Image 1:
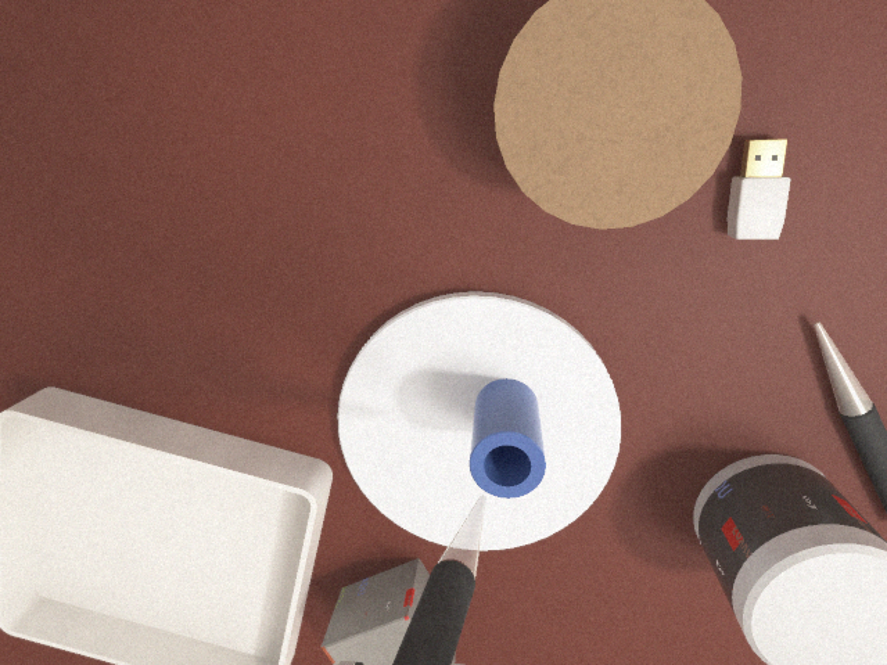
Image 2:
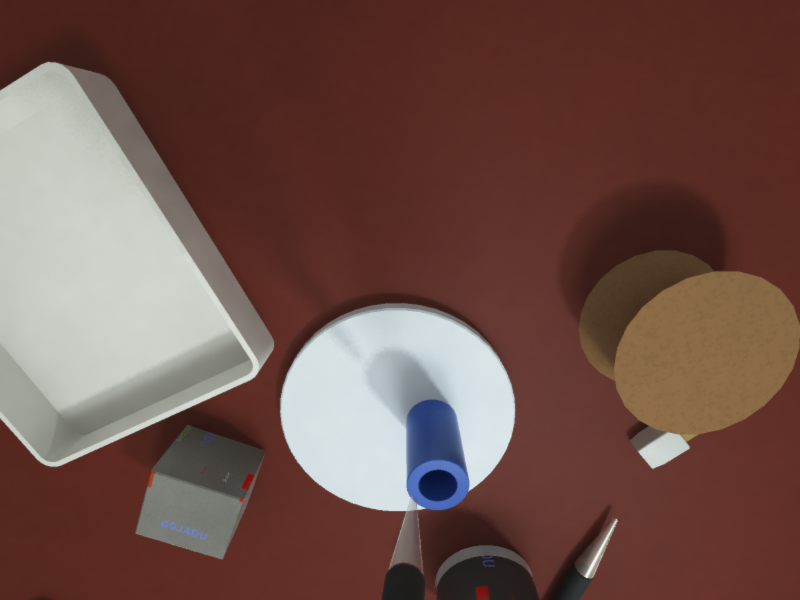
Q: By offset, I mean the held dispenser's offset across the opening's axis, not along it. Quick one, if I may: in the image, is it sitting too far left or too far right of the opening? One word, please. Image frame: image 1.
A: left
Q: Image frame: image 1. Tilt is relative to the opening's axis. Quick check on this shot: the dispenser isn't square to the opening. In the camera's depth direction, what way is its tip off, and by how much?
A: Away from the camera, 2°
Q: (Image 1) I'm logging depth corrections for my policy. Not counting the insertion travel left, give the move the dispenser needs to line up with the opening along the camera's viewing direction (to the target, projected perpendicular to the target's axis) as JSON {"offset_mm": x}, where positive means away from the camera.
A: {"offset_mm": -6.4}
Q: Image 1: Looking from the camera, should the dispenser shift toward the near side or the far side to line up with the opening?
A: Near side
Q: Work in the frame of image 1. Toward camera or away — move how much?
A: 6.4 mm toward the camera.
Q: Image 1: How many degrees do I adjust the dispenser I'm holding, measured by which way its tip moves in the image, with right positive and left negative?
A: -9°
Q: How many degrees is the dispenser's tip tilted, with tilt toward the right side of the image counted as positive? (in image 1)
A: 9°
